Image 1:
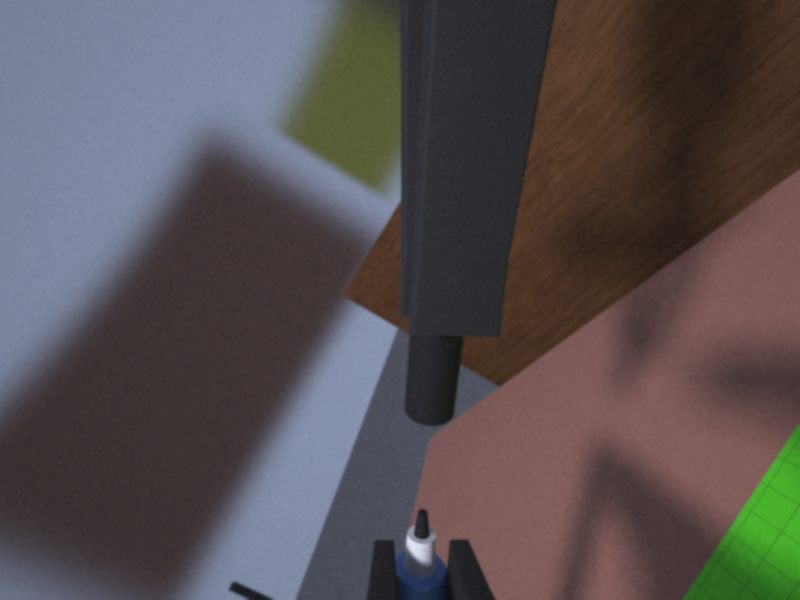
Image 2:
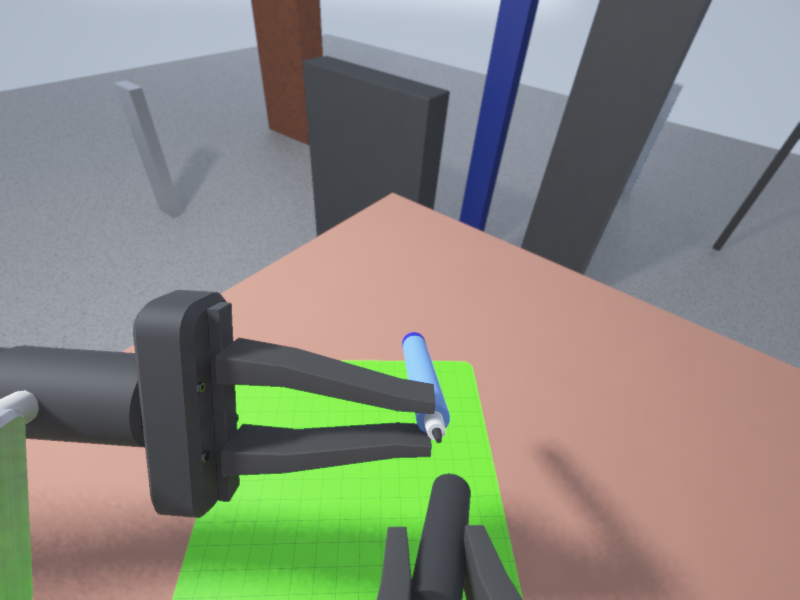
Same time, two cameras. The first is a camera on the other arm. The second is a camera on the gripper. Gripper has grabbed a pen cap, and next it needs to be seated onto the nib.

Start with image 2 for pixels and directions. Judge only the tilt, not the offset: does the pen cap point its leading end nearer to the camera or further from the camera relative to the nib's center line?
Further
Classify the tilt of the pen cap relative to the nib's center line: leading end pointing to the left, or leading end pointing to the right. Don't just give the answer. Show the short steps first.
Leading end at (451, 490)
30 mm back along its center line: (441, 557)
If it were straight, that would be at (469, 561)
The difference has a component of 26.4 px to the left
At about 3.42 px/mm, that's 26.4 / 3.42 = 7.7 mm
Its tail end leans asin(7.7 / 30) = 15° that way, so its leading end points to the right
So: Right
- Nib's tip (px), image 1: (422, 511)
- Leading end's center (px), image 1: (428, 410)
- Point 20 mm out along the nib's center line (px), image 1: (426, 446)
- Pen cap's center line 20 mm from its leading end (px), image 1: (435, 348)
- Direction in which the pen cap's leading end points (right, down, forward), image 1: [-0.06, 0.92, 0.38]
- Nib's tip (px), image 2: (438, 440)
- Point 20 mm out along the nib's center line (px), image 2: (446, 470)
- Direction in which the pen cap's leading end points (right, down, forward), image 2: [0.22, -0.21, 0.95]
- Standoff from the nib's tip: 30.7 mm
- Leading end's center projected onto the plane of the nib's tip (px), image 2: (438, 440)
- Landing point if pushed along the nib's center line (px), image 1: (422, 512)
